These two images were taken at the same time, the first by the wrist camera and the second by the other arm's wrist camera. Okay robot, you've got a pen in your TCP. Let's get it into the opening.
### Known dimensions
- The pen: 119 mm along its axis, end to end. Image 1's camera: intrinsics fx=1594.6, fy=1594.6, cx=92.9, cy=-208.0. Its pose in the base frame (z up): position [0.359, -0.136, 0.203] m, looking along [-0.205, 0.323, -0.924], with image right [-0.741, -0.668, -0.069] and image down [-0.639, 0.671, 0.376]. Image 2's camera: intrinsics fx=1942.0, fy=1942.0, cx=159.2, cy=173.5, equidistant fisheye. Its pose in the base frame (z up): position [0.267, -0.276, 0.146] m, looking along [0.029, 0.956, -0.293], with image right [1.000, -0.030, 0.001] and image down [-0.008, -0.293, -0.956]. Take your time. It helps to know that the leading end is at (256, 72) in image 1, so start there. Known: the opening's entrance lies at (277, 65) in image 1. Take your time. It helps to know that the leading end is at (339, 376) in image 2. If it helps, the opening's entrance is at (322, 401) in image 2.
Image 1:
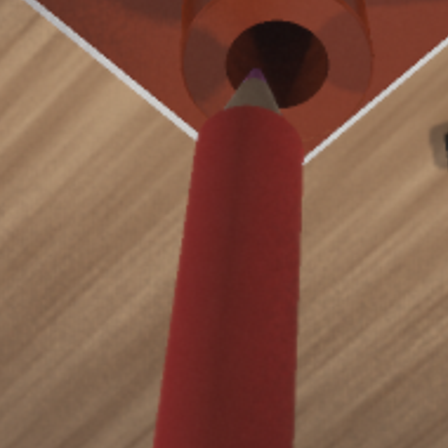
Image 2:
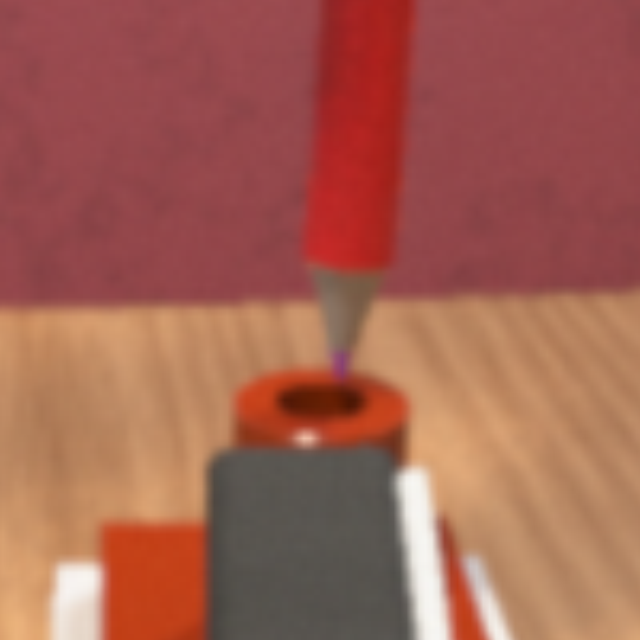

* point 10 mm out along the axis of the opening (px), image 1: (280, 118)
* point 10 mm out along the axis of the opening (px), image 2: (324, 318)
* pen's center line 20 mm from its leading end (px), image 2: (353, 206)
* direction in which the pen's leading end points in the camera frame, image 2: [-0.05, 0.97, 0.24]
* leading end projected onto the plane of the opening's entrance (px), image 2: (339, 397)
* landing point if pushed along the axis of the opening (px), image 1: (255, 59)
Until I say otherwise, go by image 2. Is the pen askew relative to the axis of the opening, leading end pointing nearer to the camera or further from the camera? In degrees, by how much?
3.3° nearer
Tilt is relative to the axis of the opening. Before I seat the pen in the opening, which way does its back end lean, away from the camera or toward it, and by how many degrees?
Away from the camera, by 3.3 degrees.
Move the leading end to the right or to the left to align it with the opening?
left
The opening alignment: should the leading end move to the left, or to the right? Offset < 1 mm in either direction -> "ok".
left
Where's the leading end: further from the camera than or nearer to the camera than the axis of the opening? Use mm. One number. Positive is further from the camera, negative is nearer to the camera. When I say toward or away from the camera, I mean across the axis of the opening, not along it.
+1.4
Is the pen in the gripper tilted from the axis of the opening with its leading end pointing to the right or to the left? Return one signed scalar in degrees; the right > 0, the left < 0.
-2.5
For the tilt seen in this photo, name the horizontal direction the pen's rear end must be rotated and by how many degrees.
Left, 2.5°
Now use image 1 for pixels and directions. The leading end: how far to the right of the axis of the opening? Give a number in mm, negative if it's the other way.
-2.2
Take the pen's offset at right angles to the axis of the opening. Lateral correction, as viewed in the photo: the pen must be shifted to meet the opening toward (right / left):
Right
